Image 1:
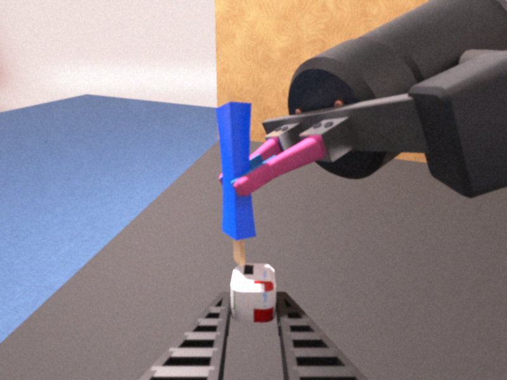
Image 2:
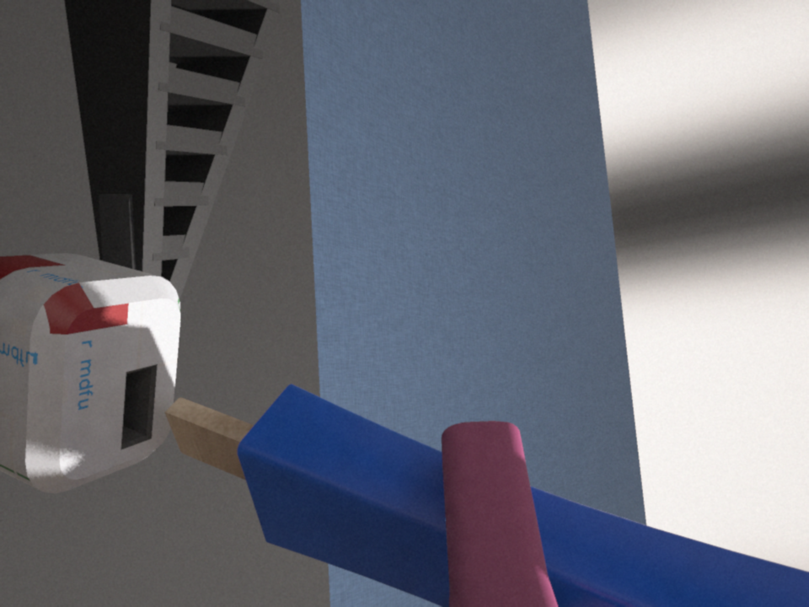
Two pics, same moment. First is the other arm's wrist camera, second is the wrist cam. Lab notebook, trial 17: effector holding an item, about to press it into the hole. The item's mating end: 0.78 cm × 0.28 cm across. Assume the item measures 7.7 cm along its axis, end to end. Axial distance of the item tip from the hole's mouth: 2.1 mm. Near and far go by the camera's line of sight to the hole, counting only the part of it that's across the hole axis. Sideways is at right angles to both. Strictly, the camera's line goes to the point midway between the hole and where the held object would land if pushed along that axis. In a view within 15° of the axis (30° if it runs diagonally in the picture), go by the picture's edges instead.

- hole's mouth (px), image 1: (248, 269)
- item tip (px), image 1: (239, 262)
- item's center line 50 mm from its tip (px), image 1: (235, 164)
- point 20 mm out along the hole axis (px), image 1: (248, 231)
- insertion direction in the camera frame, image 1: [0.00, 0.98, 0.18]
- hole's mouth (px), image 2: (139, 406)
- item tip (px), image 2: (179, 425)
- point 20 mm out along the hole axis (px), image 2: (270, 457)
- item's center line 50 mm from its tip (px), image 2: (563, 579)
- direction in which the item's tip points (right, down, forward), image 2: [-0.89, -0.24, 0.38]
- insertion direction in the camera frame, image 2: [-0.88, -0.21, 0.42]
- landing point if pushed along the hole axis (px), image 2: (167, 420)
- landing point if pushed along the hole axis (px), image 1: (239, 266)
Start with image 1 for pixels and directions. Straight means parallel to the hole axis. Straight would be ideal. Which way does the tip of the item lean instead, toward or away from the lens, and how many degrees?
Toward the lens, 2°
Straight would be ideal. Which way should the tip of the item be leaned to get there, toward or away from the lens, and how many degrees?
Away from the lens, 2°
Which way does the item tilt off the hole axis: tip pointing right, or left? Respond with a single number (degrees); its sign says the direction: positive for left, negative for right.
-2
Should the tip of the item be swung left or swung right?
It should be swung left.
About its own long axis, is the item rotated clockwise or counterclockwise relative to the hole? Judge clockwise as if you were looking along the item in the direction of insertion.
counterclockwise
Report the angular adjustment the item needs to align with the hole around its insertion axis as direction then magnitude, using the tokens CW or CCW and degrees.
CW 30
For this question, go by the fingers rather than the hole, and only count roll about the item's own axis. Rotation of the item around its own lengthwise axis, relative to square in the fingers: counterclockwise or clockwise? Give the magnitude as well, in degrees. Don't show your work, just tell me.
counterclockwise, 5 degrees
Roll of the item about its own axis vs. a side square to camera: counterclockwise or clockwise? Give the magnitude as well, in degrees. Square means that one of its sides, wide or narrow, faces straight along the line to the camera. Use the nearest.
Unclear from this view: somewhere between 5 degrees counterclockwise and 36 degrees counterclockwise. I'd look again from closer, or from another side.
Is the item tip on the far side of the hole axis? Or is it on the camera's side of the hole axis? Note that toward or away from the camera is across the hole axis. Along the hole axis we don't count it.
far side
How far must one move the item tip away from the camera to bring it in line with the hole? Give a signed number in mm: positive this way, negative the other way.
-3.4
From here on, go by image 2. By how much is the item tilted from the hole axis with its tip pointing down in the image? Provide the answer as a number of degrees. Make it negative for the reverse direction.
-1
